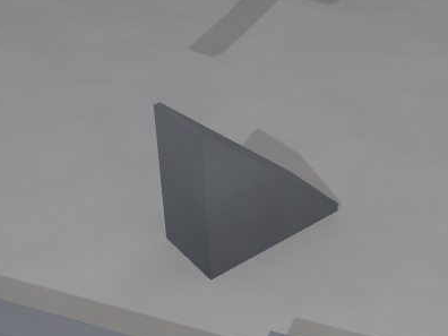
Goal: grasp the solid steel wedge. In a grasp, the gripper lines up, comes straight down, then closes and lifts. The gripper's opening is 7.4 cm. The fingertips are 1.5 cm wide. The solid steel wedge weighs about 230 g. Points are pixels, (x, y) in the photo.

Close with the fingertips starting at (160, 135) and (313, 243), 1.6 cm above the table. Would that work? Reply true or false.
true
